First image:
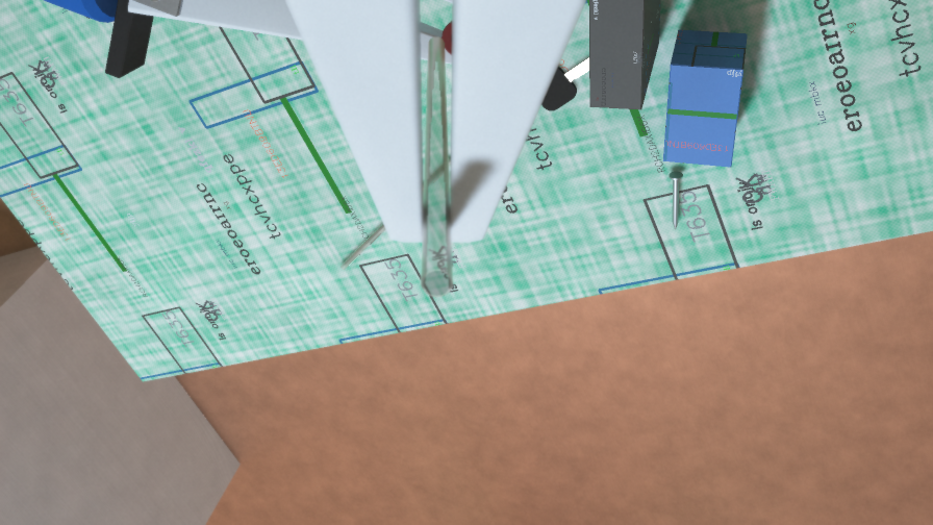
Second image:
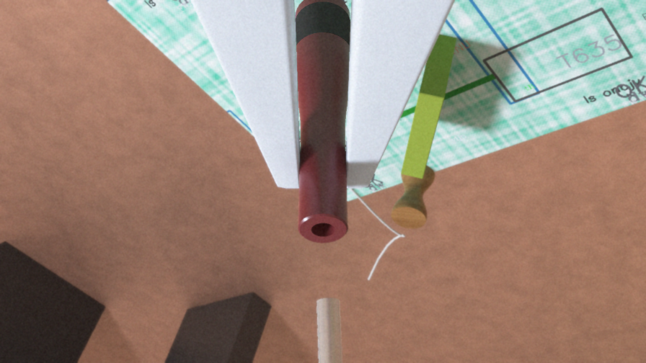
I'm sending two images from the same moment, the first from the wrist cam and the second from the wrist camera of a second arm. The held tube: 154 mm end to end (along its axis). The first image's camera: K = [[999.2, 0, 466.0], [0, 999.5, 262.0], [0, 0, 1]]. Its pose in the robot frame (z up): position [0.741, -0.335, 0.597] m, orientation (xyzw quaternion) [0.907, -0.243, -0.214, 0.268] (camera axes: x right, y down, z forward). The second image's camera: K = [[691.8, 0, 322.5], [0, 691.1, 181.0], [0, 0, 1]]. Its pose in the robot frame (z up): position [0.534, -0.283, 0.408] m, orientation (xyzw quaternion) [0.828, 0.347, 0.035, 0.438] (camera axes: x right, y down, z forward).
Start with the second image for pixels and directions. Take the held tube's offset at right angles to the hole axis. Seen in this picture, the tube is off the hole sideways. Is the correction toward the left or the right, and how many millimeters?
Toward the left, 1 mm

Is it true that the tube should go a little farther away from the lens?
Yes

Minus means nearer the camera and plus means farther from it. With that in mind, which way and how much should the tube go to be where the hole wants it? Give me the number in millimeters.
+4 mm

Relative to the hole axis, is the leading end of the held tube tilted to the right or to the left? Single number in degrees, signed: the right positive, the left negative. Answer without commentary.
-2

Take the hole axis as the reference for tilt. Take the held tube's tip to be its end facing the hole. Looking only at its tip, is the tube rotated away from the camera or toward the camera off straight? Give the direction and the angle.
Toward the camera, 12°
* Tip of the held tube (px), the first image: (436, 45)
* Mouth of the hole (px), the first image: (459, 38)
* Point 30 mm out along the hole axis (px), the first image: (440, 59)
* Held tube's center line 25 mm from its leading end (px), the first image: (436, 67)
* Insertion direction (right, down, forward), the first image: [0.18, -0.40, 0.90]
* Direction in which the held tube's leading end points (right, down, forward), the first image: [-0.03, -0.44, 0.90]
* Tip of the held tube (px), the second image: (328, 301)
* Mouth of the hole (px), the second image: (323, 229)
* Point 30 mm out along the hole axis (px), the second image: (323, 347)
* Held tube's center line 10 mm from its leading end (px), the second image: (330, 348)
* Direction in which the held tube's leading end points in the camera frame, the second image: [-0.03, -0.89, 0.45]
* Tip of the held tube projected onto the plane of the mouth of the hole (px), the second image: (327, 220)
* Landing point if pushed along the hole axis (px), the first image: (450, 31)

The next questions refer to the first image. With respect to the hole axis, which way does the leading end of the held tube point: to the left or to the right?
Left

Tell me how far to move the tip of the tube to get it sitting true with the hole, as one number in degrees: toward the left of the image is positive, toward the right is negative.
-12°
